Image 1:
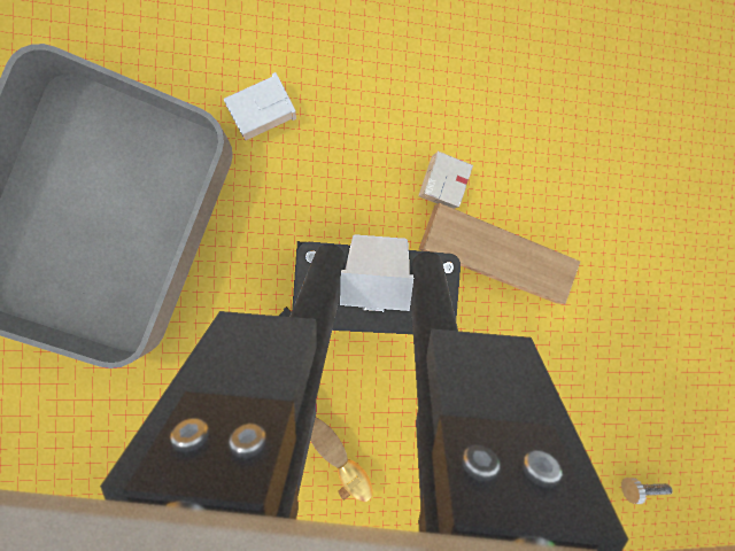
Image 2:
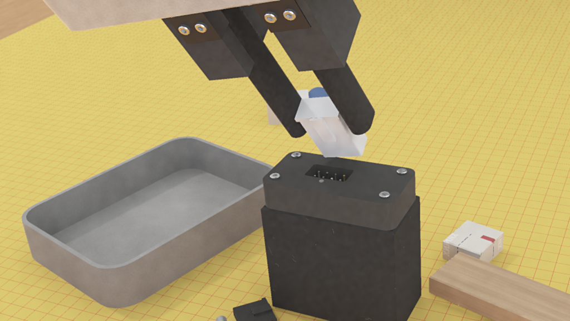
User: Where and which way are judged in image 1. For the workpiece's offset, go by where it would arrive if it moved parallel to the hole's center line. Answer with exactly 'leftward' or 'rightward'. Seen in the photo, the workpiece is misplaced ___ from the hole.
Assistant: rightward
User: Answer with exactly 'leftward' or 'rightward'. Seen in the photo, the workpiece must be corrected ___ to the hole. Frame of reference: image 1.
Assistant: leftward
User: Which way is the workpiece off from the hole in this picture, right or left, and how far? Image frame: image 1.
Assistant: Right, 3.5 mm
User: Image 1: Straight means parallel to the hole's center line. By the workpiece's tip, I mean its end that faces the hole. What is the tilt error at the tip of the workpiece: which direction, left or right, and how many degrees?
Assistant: Right, 12°
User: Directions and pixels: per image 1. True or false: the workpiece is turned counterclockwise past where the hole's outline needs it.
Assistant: True
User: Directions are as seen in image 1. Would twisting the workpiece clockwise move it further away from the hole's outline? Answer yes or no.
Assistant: No
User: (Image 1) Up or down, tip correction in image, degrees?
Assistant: Down 27°
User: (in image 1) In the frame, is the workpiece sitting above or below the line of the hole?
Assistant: Above
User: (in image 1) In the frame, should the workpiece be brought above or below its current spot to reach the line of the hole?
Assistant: Below
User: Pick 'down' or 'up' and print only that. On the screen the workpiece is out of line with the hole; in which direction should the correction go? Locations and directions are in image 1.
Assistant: down
